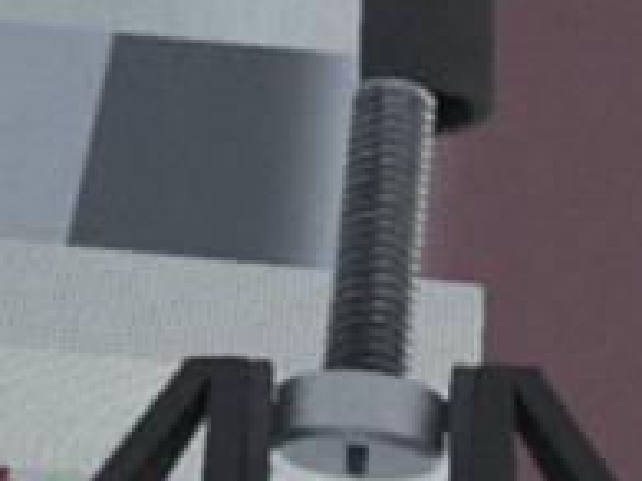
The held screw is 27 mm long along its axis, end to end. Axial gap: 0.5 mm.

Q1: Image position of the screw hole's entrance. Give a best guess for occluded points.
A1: (425,111)

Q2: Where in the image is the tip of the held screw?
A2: (393,98)

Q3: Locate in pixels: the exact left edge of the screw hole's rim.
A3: (377,111)

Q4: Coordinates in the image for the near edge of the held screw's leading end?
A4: (393,77)

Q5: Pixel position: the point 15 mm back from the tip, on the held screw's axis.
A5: (373,291)

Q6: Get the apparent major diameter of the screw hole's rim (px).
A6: 96

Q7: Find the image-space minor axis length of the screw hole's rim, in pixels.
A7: 40

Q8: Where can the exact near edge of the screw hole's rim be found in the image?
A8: (426,91)

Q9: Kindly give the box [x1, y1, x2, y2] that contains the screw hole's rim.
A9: [378, 91, 474, 131]

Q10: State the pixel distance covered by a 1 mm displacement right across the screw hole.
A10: 13.5

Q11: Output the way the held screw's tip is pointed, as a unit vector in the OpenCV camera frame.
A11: [0.10, -0.93, 0.35]

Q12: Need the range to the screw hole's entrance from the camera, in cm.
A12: 10.3 cm

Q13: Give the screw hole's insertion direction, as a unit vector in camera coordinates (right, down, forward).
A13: [0.03, -0.96, 0.26]

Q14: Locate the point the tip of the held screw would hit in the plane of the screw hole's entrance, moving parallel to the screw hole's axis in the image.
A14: (393,92)

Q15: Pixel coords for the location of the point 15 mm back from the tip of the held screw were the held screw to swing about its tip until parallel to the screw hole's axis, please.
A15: (390,299)

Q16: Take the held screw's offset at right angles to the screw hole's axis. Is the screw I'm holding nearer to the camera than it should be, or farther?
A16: It's nearer than it should be.

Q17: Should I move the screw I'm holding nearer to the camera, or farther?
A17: I should move it farther.

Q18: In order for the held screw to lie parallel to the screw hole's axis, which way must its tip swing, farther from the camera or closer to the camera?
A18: Closer

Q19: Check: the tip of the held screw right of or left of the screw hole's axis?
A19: Left

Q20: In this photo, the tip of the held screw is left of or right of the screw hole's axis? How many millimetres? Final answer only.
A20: 2.4 mm left

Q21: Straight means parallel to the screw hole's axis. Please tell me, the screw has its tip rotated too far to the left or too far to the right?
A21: Too far to the right.

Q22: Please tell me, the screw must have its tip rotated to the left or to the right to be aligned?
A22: To the left.
